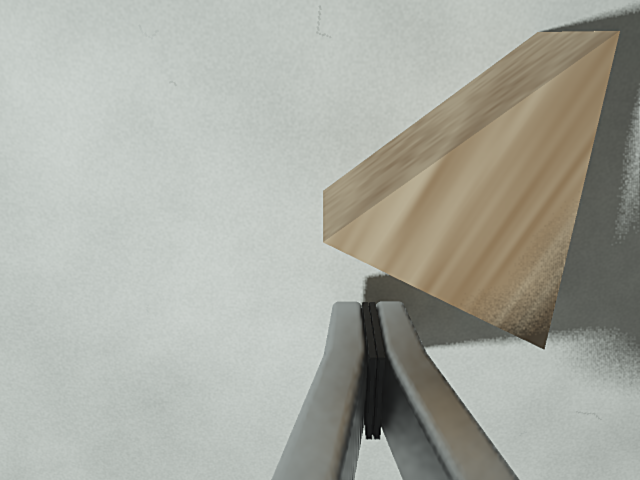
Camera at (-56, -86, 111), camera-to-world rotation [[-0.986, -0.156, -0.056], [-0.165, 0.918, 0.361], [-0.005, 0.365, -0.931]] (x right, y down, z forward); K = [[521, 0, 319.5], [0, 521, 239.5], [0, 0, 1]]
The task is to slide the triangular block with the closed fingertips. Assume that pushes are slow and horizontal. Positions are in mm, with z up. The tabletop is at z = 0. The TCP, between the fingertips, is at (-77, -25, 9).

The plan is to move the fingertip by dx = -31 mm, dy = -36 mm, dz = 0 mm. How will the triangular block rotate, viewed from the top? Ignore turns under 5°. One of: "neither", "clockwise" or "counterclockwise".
counterclockwise
